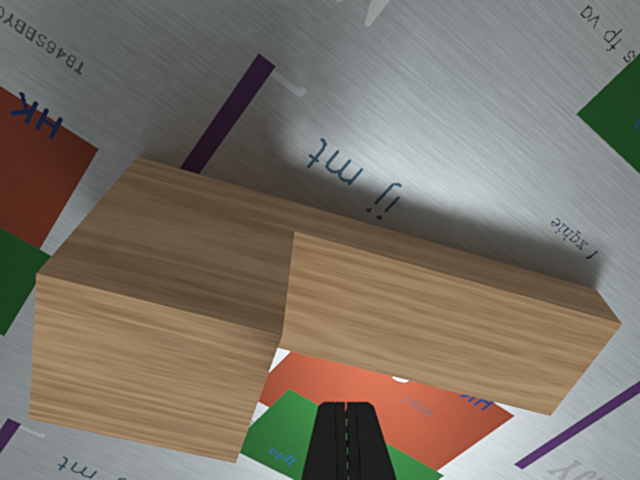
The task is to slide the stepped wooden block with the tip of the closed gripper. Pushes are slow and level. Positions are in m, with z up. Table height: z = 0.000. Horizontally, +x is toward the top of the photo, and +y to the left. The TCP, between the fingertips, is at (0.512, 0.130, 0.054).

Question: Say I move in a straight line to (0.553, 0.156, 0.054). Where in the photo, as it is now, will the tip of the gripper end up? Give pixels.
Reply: (217, 257)

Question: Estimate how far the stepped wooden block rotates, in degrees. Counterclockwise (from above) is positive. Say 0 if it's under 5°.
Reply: 13
